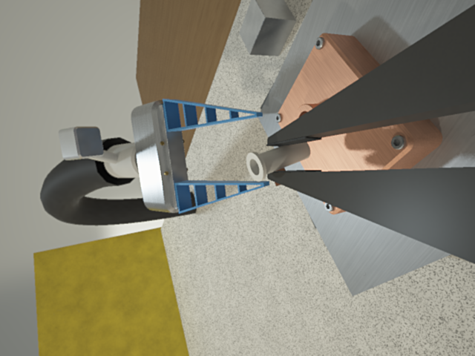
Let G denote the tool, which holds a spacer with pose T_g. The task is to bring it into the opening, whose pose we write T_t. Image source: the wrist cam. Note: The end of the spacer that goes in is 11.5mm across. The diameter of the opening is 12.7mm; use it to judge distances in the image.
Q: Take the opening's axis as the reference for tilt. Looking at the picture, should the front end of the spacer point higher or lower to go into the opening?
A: lower
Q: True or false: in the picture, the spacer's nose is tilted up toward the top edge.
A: True
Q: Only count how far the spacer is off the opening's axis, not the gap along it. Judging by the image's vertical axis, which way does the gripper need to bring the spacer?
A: Up
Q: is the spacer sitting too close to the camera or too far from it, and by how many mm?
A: too close to the camera, 8.7 mm
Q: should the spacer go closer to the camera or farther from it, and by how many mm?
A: farther from the camera, 8.7 mm
